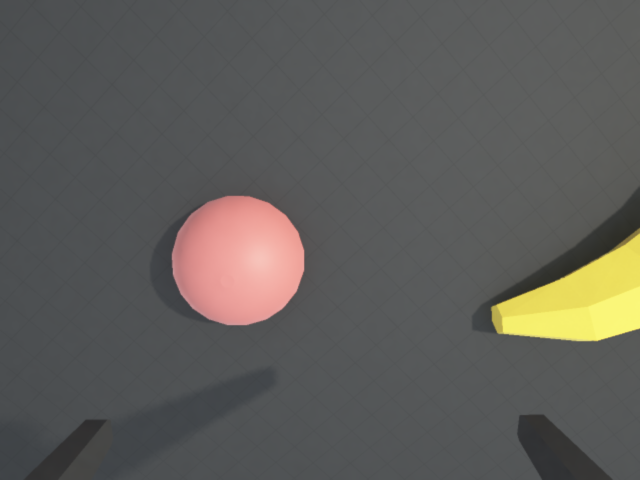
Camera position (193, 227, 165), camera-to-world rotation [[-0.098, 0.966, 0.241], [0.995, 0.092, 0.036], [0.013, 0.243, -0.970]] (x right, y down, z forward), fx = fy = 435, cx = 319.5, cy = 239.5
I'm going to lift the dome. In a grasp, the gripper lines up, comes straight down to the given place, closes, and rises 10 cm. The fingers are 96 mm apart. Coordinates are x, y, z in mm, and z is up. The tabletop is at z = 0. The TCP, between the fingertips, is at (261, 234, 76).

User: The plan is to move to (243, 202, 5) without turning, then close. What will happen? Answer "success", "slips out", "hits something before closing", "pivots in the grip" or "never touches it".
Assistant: success

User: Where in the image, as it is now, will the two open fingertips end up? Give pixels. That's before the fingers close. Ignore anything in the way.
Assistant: (110, 259) and (362, 257)
